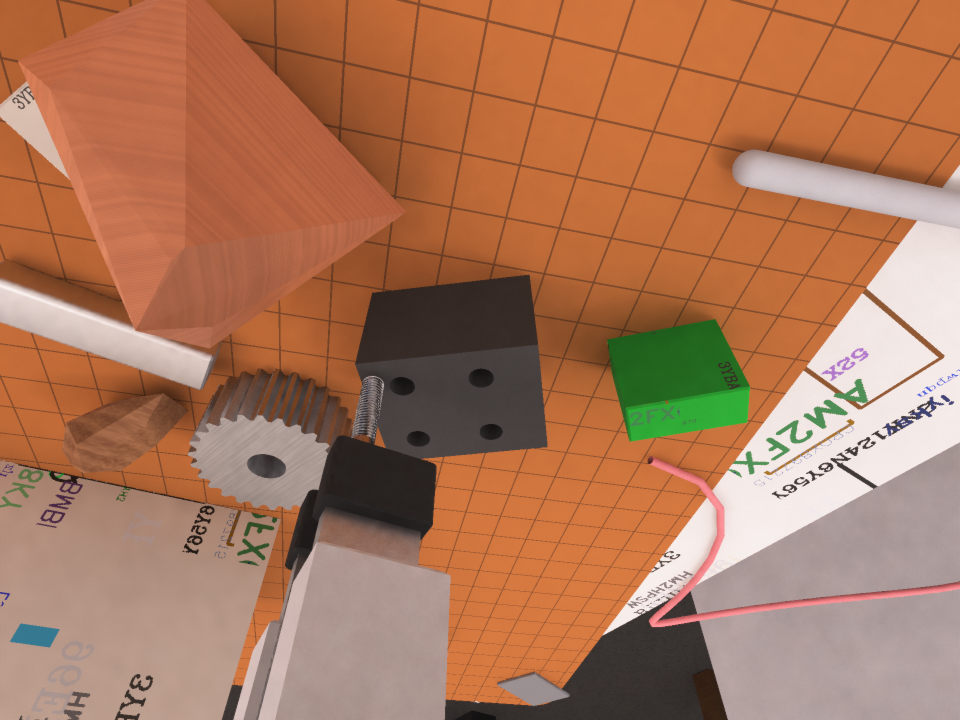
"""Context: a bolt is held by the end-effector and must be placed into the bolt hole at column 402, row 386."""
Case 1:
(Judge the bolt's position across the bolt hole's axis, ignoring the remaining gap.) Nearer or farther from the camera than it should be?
nearer

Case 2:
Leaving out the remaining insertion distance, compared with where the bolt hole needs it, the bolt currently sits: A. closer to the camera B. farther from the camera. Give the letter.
A

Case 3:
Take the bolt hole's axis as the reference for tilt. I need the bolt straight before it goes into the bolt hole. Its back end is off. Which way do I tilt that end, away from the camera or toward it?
Away from the camera.

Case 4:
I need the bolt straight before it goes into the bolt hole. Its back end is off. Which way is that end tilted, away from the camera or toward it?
Toward the camera.
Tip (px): (373, 383)
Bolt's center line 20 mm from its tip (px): (363, 437)
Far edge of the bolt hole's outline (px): (400, 395)
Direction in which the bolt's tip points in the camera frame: [-0.03, -0.62, 0.78]
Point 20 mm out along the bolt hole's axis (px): (394, 441)
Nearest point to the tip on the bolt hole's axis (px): (401, 389)
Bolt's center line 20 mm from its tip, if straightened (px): (362, 439)
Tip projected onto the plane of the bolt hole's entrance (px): (374, 380)
